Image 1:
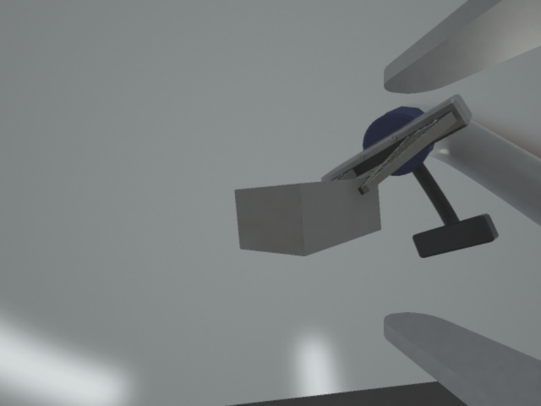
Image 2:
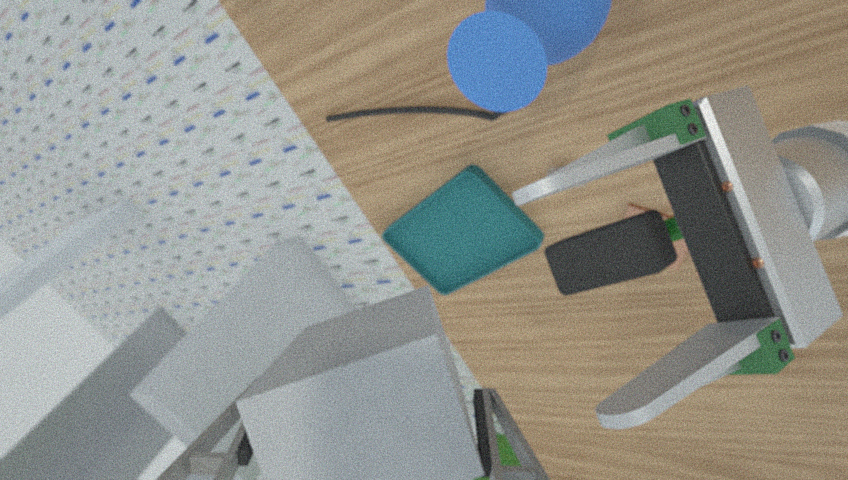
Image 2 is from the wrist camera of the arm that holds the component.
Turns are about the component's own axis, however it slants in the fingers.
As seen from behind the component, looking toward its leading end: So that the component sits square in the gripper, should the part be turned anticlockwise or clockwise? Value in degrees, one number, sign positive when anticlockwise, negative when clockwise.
-22

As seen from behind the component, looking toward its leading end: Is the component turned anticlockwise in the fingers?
yes

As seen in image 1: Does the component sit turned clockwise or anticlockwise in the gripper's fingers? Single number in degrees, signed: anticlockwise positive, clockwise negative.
-22

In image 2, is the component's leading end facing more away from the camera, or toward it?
away

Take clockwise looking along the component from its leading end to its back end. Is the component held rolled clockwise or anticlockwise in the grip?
clockwise
